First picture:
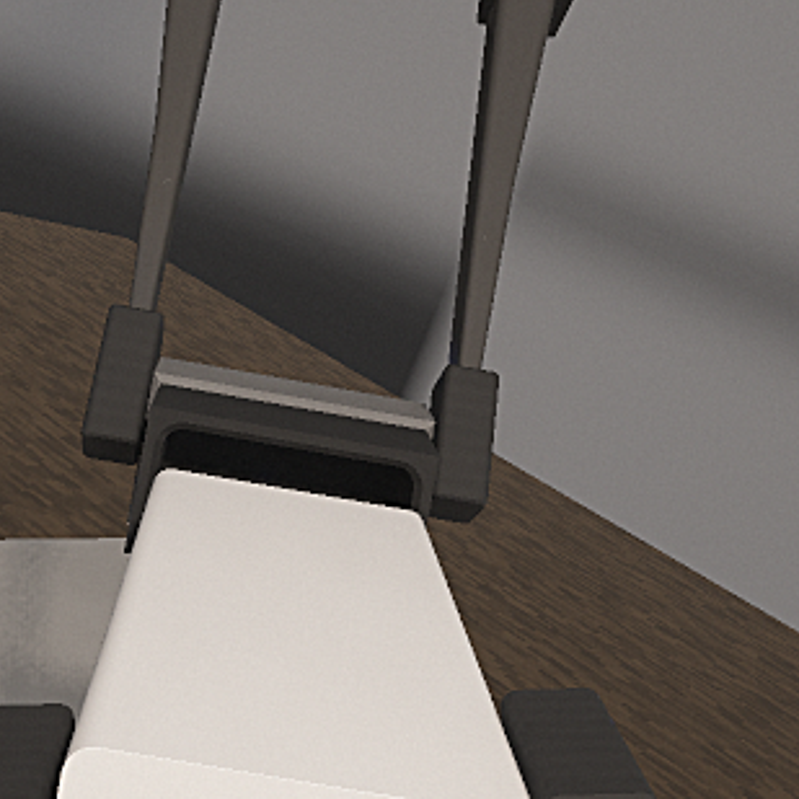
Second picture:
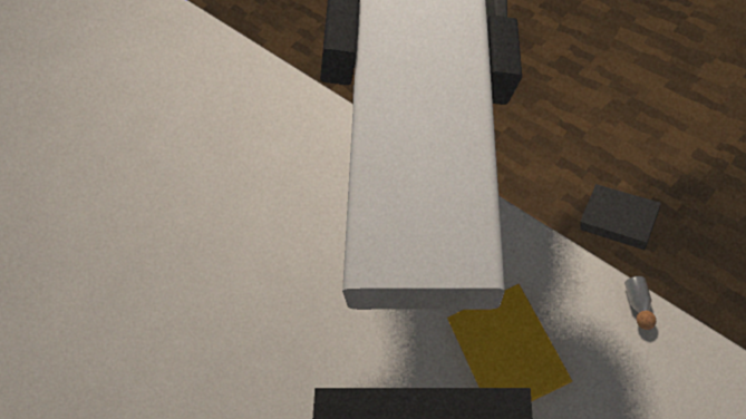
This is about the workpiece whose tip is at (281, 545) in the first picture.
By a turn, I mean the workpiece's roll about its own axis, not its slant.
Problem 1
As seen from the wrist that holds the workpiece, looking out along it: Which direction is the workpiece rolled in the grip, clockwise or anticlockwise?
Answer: Clockwise

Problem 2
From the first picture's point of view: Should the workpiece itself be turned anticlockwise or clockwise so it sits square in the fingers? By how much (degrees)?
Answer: Anticlockwise, 11°

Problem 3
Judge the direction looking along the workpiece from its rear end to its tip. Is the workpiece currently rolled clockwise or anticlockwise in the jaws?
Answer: Clockwise

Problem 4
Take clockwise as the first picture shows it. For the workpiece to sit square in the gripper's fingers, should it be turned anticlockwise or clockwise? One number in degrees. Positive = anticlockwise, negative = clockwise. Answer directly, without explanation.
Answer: 11
